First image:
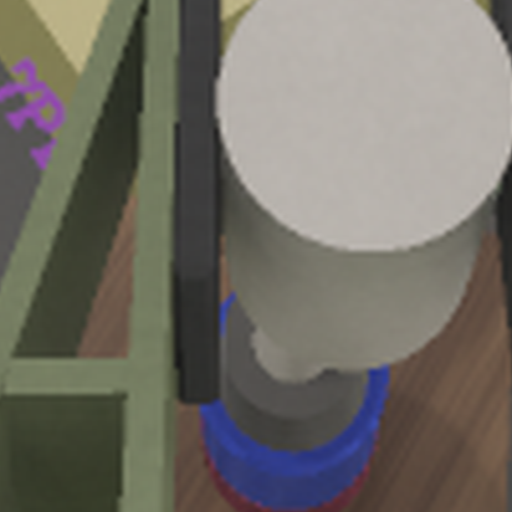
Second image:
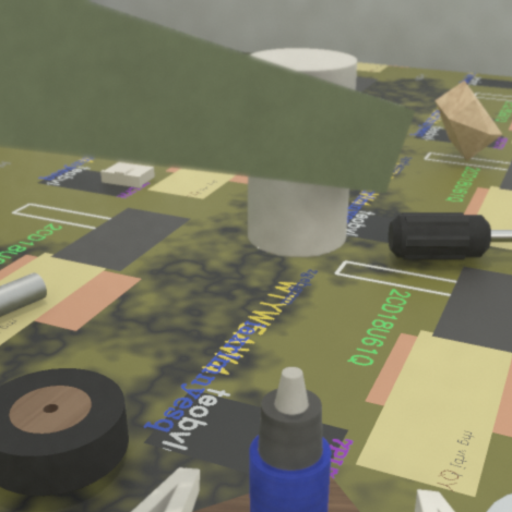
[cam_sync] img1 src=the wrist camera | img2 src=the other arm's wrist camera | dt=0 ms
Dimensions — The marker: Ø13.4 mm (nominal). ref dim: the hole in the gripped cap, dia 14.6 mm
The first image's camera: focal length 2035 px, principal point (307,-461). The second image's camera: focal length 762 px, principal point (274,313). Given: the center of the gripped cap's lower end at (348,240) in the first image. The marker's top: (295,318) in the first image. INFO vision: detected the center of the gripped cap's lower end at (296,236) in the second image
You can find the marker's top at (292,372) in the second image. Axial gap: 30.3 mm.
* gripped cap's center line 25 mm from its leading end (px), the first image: (364,122)
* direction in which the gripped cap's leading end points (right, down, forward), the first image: [-0.02, 0.56, 0.83]
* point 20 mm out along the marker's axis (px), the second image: (294,281)
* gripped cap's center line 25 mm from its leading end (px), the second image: (301,88)
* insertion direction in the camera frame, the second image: [-0.01, 0.87, 0.49]
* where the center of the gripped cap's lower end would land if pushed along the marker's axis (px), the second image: (292,383)
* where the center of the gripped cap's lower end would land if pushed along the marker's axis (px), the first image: (334,343)

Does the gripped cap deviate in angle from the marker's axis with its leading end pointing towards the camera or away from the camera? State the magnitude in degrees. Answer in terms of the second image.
away, 0.1°

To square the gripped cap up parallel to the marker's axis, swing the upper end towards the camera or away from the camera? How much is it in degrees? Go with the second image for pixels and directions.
away, 0.1°

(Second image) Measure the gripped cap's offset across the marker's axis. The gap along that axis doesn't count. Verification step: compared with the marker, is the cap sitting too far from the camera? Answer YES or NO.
NO

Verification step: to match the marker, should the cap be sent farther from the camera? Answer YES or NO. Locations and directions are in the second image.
YES

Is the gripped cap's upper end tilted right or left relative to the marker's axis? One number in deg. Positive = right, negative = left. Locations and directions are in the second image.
0.1
